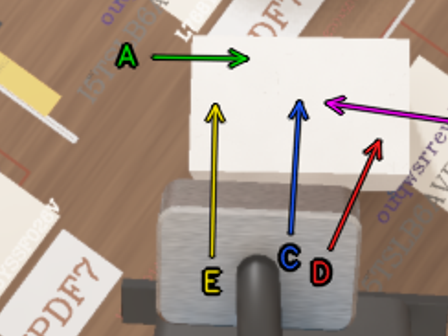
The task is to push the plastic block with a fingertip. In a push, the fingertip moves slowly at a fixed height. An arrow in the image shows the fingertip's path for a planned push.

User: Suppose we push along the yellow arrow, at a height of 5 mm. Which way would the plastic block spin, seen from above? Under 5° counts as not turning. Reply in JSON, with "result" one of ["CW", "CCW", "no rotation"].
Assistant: {"result": "CW"}
